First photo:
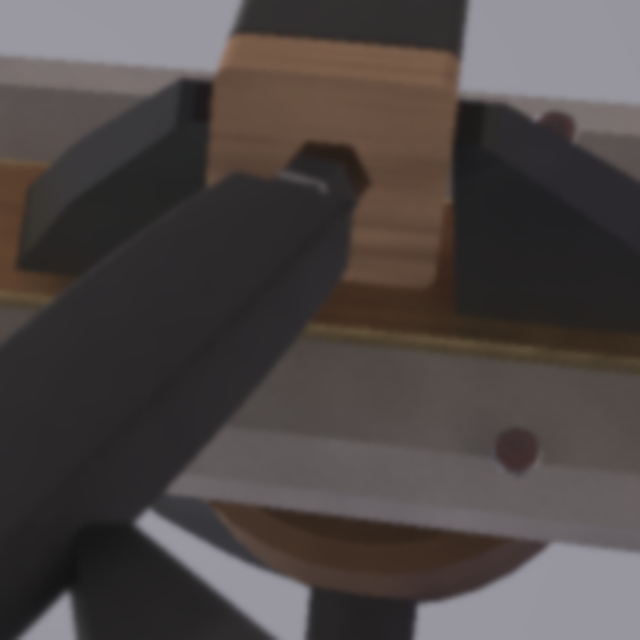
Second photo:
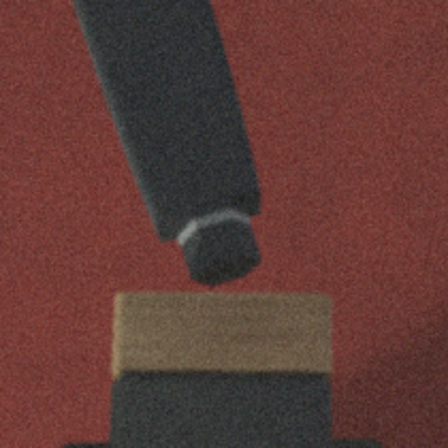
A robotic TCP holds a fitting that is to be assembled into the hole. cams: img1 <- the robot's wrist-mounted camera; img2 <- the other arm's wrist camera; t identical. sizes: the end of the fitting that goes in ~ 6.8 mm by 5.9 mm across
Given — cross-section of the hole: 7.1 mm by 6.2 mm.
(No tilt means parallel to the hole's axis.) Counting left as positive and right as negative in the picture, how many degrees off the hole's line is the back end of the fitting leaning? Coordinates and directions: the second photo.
18°
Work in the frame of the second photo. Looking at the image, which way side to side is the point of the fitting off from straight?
Right
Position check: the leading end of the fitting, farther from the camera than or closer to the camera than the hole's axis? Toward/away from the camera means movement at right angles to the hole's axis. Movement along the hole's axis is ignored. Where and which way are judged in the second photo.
farther
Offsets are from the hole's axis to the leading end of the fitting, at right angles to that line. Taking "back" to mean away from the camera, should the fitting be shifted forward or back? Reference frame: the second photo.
forward
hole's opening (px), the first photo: (325, 178)
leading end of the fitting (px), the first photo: (318, 192)
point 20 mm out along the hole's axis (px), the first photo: (298, 299)
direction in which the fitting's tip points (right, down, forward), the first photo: [0.53, -0.43, 0.73]
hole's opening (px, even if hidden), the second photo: (226, 326)
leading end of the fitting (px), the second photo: (227, 271)
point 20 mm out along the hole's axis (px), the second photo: (231, 122)
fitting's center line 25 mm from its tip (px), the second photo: (153, 38)
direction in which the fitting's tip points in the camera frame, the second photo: [0.29, 0.91, -0.31]
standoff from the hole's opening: 5.8 mm
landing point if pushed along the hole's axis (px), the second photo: (226, 332)
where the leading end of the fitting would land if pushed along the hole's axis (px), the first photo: (326, 160)
